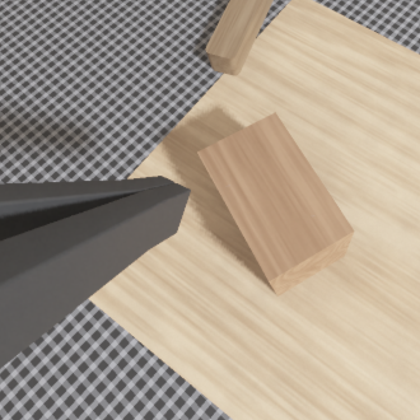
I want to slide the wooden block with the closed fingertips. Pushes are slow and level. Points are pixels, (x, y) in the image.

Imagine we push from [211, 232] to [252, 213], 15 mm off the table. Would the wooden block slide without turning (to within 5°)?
No.

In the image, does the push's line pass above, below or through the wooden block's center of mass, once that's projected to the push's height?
Above it

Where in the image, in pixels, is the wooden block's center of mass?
[276, 208]

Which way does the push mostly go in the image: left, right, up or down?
right
